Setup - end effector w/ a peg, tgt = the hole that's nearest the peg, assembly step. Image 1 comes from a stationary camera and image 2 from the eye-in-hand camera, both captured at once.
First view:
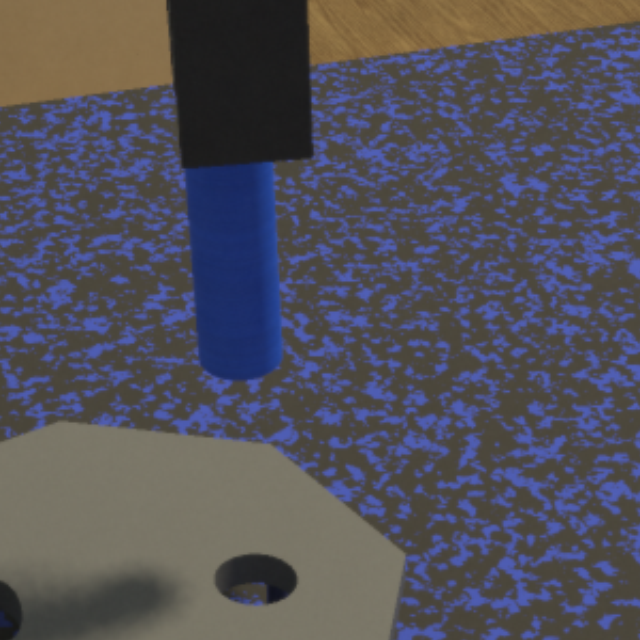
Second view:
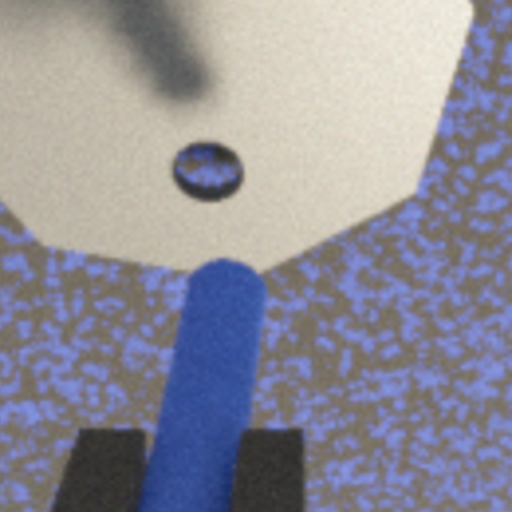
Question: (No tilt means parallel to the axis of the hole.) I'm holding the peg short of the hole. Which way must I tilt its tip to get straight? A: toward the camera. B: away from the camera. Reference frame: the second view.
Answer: A

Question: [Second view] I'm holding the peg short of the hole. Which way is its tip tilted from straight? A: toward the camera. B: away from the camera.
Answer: B

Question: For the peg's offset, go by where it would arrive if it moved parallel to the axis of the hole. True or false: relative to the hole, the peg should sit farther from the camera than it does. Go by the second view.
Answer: True

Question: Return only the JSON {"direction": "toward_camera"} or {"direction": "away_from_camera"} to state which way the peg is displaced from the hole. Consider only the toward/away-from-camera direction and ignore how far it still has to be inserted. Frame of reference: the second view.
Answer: {"direction": "toward_camera"}

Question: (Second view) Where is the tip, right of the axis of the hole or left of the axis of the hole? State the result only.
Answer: right

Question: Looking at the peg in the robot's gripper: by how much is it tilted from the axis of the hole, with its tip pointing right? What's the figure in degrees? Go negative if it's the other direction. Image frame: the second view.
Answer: 4

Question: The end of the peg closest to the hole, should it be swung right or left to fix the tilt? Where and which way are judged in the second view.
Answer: It should be swung left.
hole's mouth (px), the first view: x=255, y=579
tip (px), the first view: x=240, y=355
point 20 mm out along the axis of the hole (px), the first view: x=256, y=459
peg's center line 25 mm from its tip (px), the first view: x=230, y=197
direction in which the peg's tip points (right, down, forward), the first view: [0.07, 0.85, 0.52]
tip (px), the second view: x=227, y=292
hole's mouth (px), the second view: x=208, y=172
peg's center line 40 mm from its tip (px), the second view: x=194, y=480
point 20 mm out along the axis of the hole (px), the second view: x=203, y=245
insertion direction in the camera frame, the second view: [-0.10, -0.65, 0.75]
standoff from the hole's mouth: 34 mm
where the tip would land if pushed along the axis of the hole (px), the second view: x=231, y=161
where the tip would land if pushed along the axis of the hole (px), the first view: x=240, y=562

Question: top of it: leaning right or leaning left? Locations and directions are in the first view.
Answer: left
